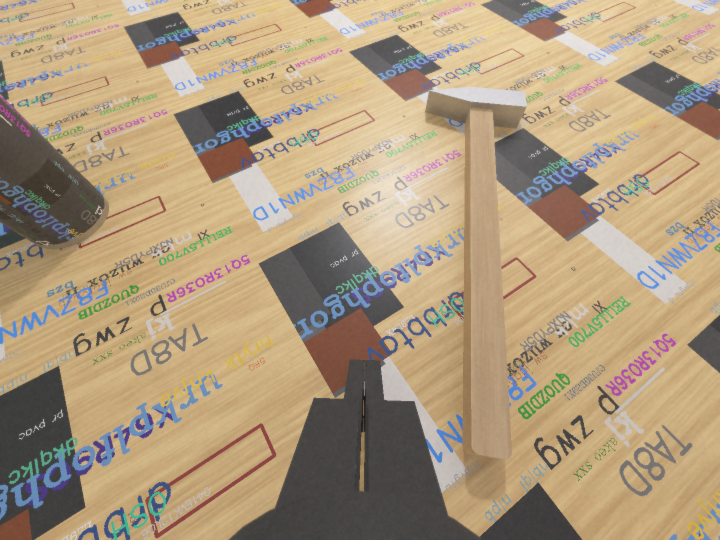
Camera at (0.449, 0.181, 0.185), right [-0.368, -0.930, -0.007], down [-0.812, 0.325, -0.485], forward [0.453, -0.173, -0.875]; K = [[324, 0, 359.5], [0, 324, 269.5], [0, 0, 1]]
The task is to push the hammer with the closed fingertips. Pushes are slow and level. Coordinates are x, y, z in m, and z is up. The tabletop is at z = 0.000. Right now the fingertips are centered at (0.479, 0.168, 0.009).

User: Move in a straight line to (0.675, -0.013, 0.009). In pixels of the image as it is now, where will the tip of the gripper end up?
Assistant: (469, 89)

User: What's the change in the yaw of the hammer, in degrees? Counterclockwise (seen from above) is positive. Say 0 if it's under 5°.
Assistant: -20
